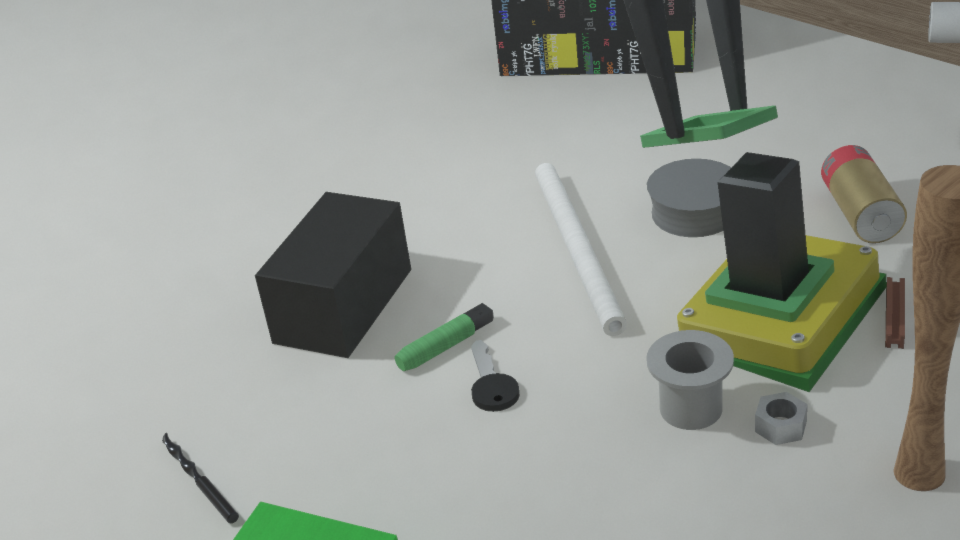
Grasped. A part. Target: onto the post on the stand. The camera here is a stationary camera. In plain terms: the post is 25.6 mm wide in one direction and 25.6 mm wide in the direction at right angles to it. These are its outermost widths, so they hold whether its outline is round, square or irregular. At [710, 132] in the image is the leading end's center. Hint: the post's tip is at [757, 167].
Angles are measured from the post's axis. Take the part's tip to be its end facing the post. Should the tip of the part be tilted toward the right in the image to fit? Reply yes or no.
no
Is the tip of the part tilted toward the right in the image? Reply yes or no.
yes
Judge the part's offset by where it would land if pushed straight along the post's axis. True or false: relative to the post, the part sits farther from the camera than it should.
True
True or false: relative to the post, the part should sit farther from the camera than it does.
False
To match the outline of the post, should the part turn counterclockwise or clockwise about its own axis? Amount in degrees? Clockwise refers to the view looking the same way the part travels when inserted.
3° counterclockwise
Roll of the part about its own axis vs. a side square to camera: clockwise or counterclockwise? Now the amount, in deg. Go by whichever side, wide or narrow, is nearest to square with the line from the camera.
35° clockwise
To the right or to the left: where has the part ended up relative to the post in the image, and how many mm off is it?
To the left, 18 mm
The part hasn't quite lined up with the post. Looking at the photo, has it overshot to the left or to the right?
It has overshot to the left.
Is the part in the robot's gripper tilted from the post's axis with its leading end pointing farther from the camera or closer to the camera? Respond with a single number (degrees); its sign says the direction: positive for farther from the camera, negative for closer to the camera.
-21
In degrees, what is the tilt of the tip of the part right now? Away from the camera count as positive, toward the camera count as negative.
-21°
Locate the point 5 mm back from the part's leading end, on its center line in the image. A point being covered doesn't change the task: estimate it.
[708, 121]
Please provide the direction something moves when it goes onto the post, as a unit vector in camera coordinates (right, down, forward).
[0.20, 0.83, 0.53]
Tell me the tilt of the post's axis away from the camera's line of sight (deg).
60
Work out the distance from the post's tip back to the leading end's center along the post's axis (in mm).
13
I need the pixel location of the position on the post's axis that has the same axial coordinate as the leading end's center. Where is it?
[755, 140]
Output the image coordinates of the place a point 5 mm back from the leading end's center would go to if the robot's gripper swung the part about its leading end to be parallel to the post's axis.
[708, 122]
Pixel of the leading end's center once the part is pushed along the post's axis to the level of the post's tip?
[713, 159]
